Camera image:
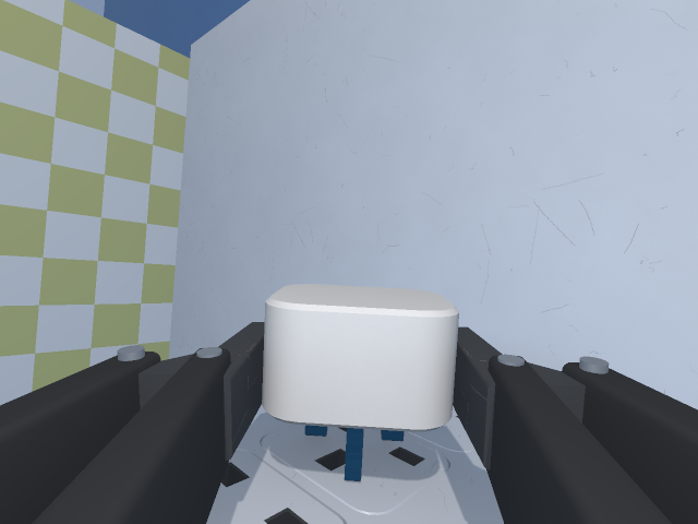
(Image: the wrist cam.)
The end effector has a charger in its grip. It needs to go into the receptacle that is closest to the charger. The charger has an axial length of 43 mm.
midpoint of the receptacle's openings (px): (354, 450)
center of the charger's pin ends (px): (353, 454)
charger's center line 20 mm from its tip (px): (357, 381)
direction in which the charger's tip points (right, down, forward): [-0.05, 1.00, 0.07]
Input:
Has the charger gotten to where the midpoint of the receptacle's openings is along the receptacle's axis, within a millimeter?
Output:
yes
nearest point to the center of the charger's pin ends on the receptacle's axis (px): (354, 446)
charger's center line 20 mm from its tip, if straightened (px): (361, 379)
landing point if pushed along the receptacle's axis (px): (353, 458)
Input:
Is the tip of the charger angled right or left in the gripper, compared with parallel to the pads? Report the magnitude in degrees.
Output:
1.9° left
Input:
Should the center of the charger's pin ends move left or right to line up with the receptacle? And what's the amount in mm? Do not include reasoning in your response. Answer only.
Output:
0.2 mm right
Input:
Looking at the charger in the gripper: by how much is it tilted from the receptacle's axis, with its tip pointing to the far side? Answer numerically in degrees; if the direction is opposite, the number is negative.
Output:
4.0
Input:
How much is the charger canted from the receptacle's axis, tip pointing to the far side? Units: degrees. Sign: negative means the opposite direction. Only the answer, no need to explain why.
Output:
4.0
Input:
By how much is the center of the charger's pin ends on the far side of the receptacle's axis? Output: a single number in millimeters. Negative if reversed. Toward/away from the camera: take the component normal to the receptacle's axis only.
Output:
-4.2
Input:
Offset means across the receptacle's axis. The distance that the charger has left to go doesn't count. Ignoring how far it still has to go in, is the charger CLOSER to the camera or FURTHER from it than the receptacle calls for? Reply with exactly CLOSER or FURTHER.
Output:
CLOSER
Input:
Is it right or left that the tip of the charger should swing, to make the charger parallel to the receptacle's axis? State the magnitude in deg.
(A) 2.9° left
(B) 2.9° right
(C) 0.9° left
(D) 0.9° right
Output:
A
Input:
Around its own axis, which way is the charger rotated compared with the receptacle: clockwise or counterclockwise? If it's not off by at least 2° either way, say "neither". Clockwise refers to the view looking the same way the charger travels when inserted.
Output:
counterclockwise
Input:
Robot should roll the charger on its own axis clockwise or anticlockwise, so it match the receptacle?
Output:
clockwise
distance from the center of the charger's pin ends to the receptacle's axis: 4.2 mm
